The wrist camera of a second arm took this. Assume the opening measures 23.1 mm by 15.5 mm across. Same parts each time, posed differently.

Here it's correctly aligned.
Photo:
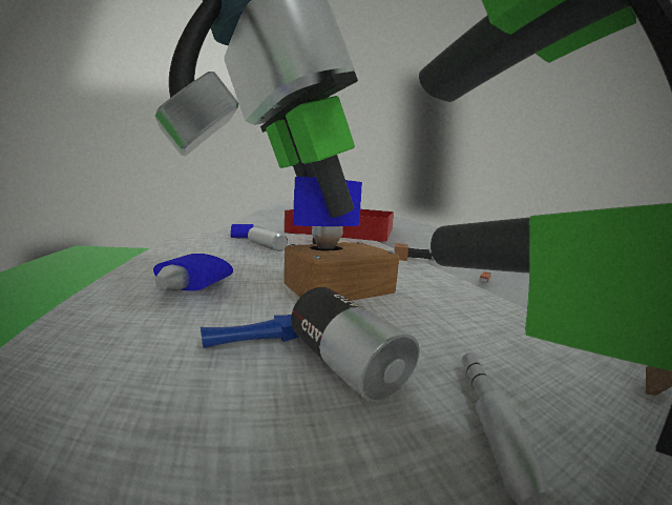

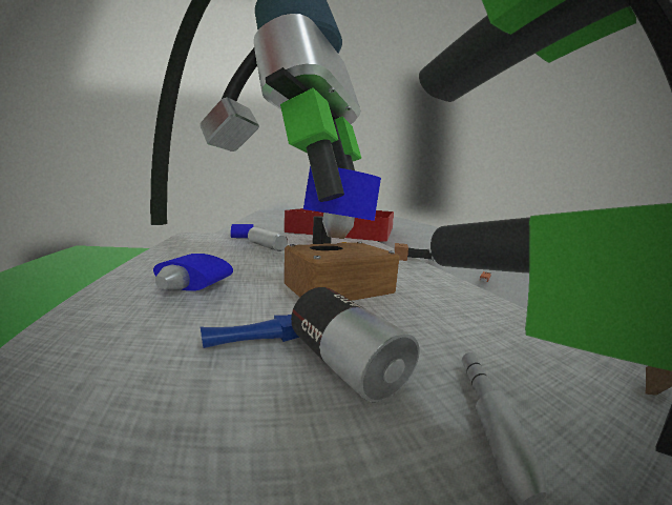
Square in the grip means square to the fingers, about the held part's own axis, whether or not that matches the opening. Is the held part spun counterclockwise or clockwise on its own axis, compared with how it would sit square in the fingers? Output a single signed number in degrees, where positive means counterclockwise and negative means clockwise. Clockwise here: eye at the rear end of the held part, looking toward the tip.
30

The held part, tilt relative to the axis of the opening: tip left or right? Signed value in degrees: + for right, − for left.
-6

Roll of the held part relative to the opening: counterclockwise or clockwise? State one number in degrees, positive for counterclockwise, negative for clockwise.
-22

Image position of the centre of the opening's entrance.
(326,248)

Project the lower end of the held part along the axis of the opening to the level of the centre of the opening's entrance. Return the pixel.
(335,247)

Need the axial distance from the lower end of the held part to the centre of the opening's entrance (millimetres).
7.4

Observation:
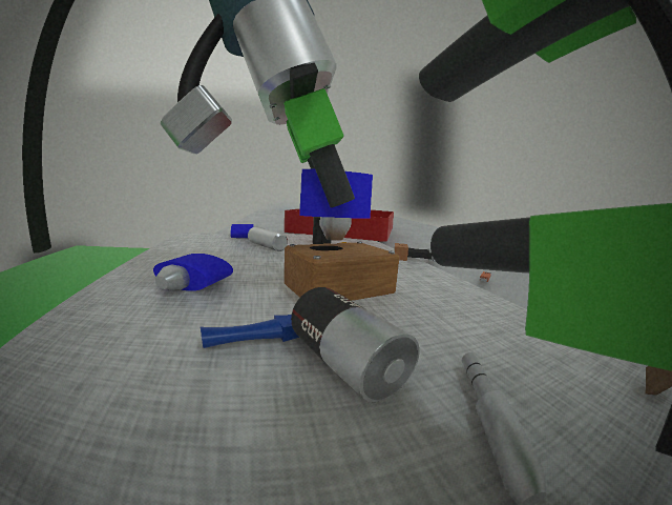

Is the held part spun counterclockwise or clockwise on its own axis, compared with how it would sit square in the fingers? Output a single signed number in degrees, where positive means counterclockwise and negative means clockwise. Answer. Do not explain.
9

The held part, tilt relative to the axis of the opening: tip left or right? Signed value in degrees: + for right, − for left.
0

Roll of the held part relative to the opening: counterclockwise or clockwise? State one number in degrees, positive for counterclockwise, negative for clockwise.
-13

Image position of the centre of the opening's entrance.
(326,248)

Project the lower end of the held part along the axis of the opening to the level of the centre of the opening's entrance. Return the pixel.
(334,247)

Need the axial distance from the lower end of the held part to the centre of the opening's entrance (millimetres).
6.1

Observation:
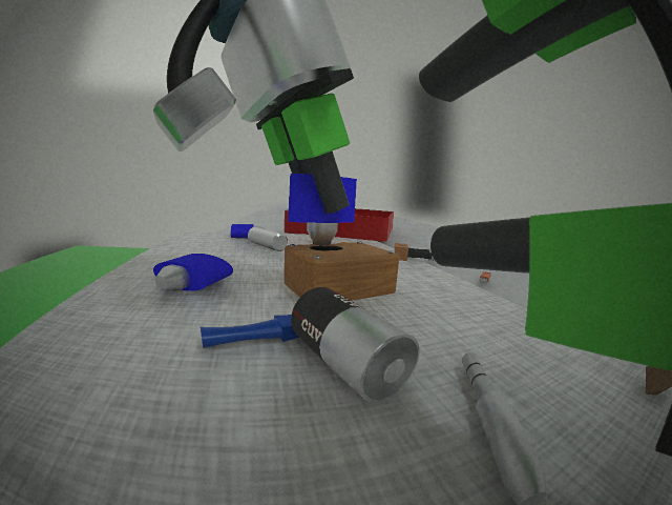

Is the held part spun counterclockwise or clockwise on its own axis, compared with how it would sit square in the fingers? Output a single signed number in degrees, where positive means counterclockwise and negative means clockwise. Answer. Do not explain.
0

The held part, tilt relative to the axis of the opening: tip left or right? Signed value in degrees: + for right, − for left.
0

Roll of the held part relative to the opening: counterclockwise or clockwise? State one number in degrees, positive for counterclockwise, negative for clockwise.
1

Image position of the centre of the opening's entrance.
(326,248)

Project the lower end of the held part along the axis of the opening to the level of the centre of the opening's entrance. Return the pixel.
(321,247)

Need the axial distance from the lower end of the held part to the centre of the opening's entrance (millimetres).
2.3

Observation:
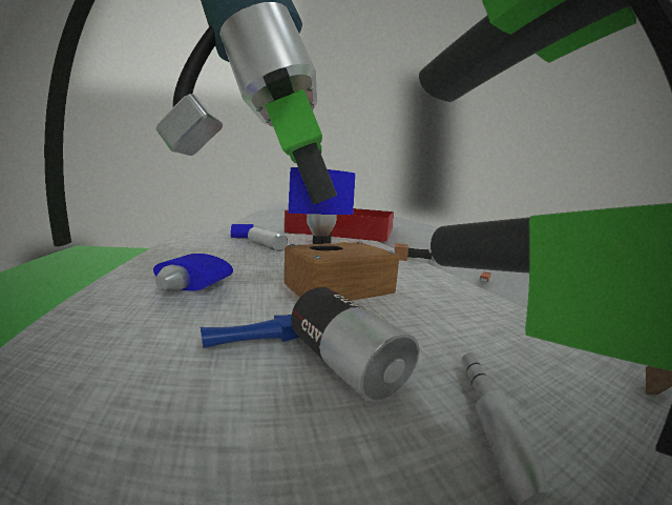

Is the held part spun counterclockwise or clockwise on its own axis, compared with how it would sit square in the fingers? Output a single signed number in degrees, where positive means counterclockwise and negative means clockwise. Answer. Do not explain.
25

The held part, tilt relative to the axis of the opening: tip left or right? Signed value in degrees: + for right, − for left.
0

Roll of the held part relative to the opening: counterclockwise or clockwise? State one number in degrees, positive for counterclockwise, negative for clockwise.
-2

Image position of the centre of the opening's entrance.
(326,248)

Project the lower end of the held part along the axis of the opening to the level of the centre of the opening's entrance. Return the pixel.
(320,245)

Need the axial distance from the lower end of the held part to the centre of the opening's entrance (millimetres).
7.3

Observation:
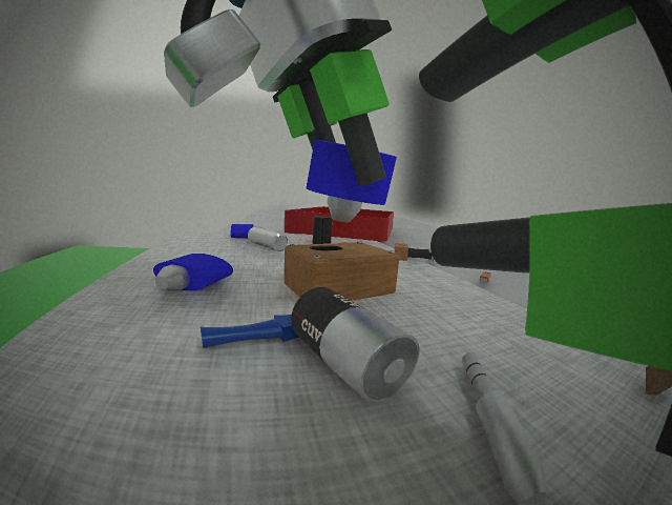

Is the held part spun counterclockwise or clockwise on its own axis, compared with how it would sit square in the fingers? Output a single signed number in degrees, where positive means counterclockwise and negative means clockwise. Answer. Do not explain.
-30

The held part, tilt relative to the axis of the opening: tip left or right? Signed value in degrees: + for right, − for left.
-8

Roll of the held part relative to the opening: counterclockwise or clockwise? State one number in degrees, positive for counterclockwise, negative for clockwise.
-30

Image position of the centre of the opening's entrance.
(326,248)

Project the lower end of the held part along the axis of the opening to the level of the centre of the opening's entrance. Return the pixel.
(339,252)

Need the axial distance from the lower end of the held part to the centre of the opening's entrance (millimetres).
21.7

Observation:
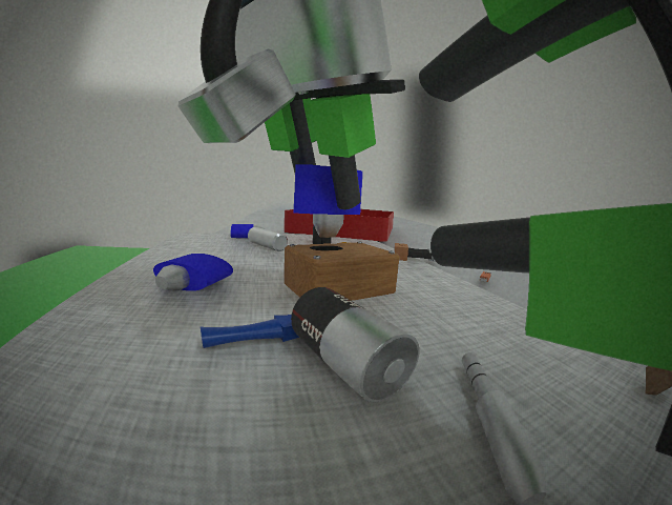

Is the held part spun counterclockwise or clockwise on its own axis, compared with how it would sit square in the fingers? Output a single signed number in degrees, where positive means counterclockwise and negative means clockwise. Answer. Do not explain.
-19

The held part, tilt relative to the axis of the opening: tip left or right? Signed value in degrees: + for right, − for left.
0

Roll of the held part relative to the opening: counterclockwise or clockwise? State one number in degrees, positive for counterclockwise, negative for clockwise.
0

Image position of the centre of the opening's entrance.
(326,248)

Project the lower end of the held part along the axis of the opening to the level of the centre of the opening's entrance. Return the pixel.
(326,248)

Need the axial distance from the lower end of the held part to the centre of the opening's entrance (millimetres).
8.2

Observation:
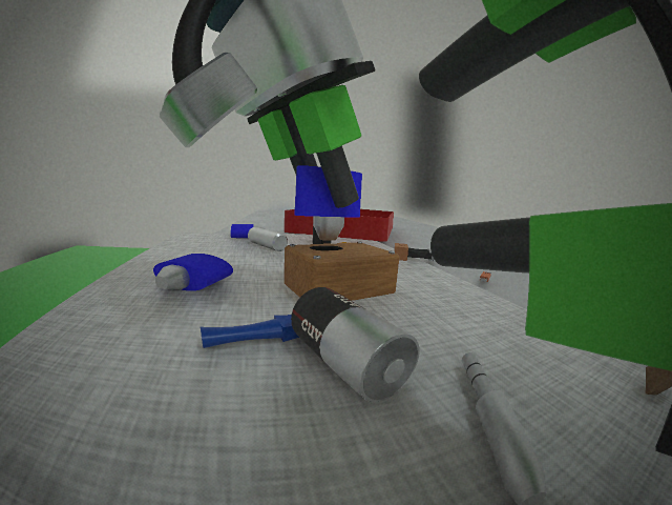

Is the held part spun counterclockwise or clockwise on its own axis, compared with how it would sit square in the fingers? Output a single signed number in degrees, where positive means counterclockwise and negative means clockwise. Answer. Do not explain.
-5

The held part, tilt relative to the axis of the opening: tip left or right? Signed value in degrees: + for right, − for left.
0

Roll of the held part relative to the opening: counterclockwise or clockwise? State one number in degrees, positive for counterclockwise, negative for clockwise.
4

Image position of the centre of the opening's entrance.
(326,248)

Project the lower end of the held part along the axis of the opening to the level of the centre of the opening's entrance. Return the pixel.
(327,249)

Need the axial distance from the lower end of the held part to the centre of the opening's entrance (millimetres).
6.7
